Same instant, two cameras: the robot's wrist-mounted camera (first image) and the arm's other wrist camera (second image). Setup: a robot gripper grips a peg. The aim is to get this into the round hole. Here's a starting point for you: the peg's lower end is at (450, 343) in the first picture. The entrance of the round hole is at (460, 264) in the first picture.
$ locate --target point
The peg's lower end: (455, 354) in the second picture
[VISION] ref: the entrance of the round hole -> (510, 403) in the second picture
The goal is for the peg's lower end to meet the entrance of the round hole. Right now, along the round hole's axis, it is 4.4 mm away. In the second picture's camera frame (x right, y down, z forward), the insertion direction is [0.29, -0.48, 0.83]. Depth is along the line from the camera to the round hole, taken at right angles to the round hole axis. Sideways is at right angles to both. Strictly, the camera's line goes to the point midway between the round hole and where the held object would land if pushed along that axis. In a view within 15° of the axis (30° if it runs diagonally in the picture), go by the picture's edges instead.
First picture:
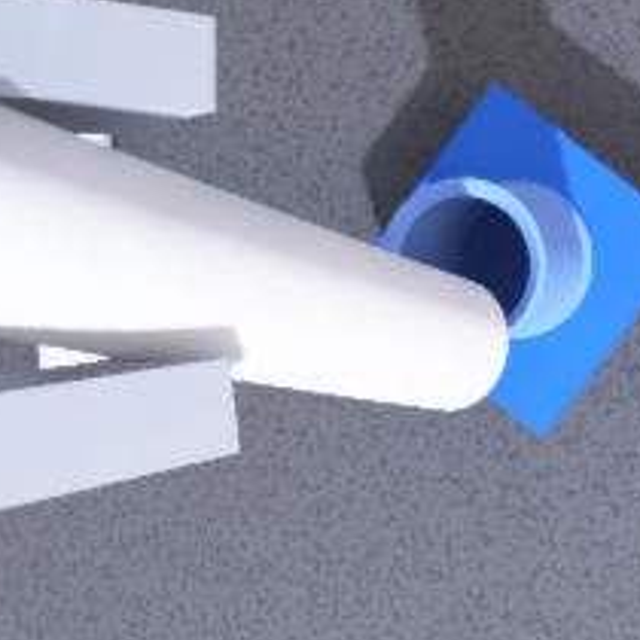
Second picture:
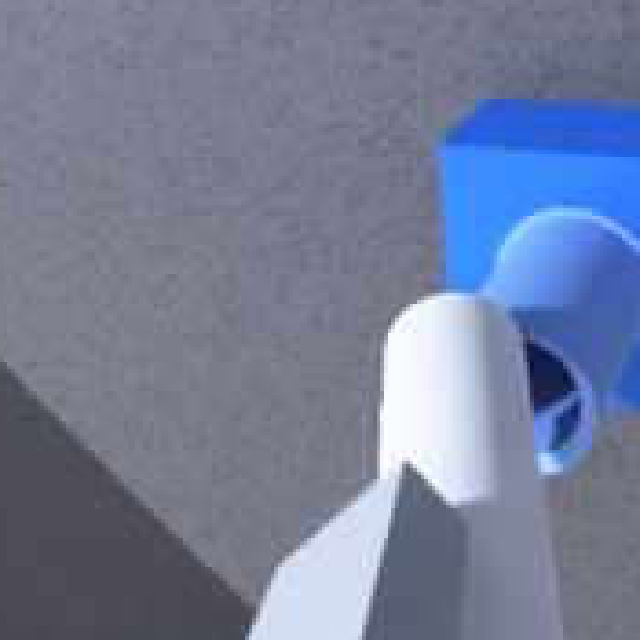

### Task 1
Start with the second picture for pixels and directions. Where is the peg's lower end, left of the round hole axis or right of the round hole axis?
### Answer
Left
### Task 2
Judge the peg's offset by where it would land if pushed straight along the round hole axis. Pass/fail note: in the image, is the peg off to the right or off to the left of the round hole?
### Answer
Off to the left
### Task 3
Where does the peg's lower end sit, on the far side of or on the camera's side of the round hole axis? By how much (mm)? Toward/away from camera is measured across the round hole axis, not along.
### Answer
Camera's side, 6.1 mm
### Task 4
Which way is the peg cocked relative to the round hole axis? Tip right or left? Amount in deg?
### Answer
Left, 18°
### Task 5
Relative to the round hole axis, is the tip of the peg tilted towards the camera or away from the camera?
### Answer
Away
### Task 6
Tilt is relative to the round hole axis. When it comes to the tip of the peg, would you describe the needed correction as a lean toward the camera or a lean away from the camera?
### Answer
Toward
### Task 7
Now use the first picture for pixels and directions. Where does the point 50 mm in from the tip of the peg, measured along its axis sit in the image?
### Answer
(264, 296)
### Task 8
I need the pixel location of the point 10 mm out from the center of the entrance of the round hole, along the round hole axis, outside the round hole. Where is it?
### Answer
(445, 266)
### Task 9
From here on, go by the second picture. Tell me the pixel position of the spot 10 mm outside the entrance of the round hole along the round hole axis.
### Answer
(492, 433)
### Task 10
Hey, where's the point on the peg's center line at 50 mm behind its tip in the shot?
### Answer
(463, 536)
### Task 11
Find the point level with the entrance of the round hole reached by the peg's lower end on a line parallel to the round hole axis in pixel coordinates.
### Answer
(463, 341)
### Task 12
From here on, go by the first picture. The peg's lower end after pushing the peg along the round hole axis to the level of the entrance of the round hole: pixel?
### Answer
(457, 341)
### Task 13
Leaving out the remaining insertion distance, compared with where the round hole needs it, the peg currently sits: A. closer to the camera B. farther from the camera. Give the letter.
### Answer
B
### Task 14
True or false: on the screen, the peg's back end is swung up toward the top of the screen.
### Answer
True
